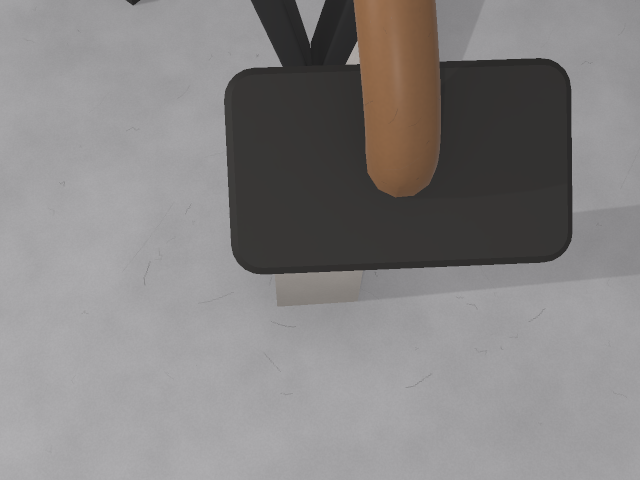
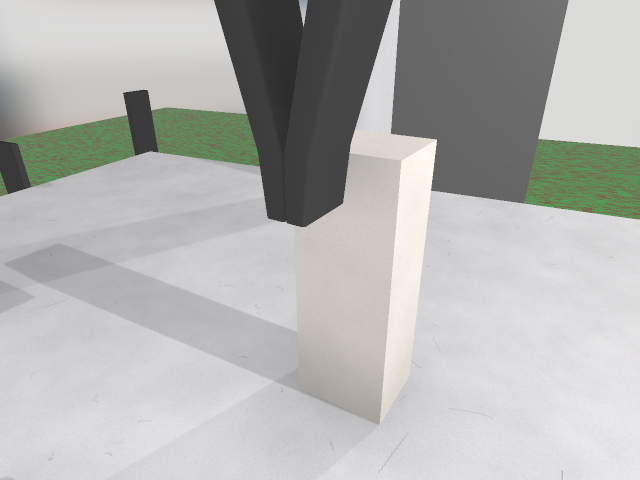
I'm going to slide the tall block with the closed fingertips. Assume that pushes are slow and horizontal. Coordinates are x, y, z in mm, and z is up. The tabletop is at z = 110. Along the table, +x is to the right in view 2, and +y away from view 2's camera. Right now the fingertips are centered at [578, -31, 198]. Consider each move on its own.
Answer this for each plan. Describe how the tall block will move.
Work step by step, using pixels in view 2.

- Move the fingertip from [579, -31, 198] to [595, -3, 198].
Center of mass: [359, 278]
Path: [313, 211] to [363, 179]
The push is 88 mm up, and the edge of the base is 15 mm past the center of mass.
Tipping takes table friction over about 0.2, and most tables have more.
Answer: It starts to tip over.

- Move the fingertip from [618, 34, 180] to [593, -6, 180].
Center of mass: [359, 278]
Path: [407, 193] to [355, 233]
The push is 70 mm up, and the edge of the base is 15 mm past the center of mass.
Tipping takes table friction over about 0.2, and most tables have more.
Answer: It starts to tip over.
